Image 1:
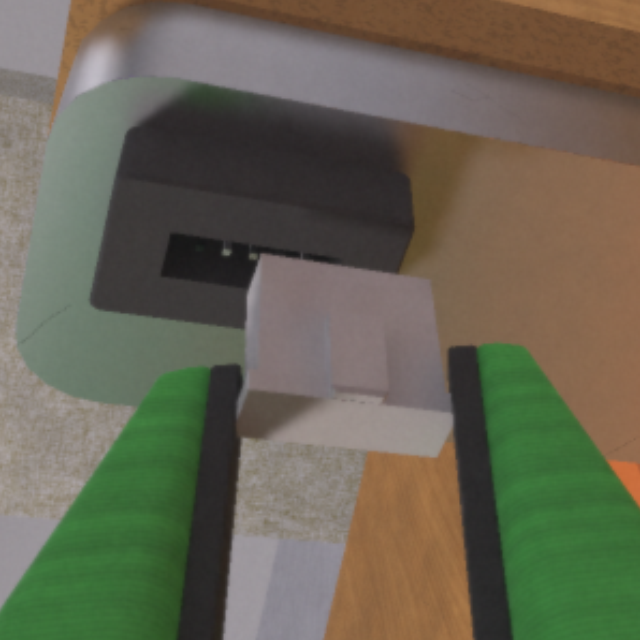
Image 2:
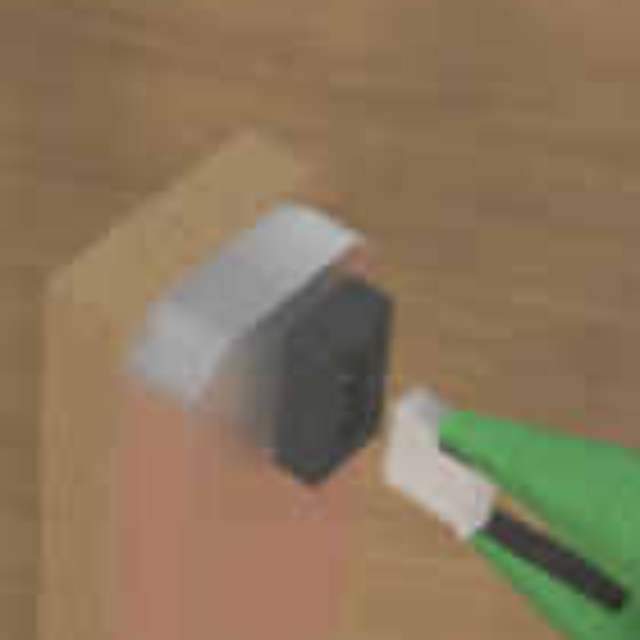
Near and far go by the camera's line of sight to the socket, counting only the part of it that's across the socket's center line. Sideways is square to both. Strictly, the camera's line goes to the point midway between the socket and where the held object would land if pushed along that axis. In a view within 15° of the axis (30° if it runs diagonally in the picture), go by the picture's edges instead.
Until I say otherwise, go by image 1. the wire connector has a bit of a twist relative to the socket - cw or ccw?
cw
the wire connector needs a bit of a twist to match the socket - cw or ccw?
ccw
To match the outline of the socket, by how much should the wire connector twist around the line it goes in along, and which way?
Anticlockwise, 2°.
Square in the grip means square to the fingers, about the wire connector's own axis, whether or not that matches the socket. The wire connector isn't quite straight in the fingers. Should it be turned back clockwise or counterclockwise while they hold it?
It should be turned back counterclockwise, 20 degrees.
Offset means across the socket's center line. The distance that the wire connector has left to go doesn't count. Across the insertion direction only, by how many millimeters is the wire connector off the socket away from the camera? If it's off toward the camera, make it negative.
-2.8 mm
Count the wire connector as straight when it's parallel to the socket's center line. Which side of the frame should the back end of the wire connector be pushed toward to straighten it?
Left
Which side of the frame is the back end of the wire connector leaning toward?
Right
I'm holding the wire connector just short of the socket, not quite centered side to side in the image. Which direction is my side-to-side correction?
Leftward.
